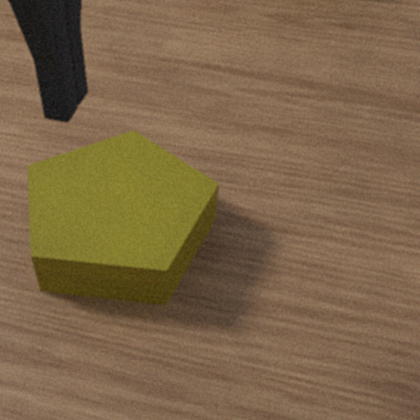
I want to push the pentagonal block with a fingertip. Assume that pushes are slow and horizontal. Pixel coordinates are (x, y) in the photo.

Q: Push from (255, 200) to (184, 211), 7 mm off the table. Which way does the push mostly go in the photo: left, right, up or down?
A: left

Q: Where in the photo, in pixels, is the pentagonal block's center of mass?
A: (117, 215)

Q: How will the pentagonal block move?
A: It slides along with almost no turn.
